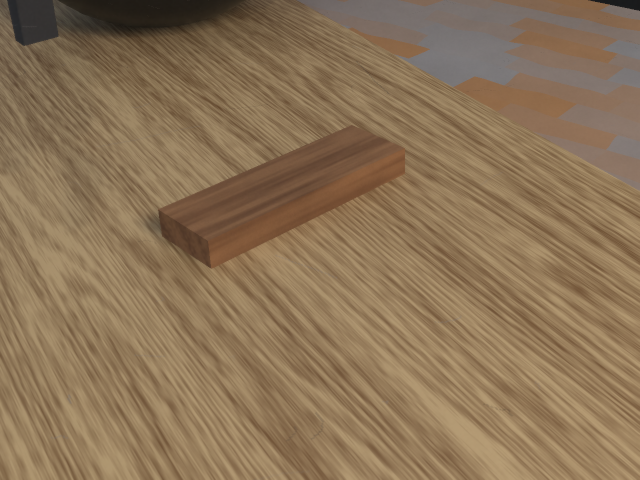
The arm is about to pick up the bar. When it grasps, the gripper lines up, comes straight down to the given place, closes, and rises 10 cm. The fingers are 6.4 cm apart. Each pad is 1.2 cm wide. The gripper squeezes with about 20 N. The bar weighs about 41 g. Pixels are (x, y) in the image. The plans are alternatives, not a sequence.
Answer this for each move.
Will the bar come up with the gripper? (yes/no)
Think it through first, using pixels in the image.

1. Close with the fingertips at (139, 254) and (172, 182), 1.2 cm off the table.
Way in: clear.
The fingers overlap it by 0.2 cm from their tips.
They meet a corner or a slope.
That's too steep for friction to hold.
Answer: no

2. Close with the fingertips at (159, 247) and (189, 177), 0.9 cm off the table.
Way in: clear.
The fingers overlap it by 0.5 cm from their tips.
They meet a corner or a slope.
That's too steep for friction to hold.
Answer: no
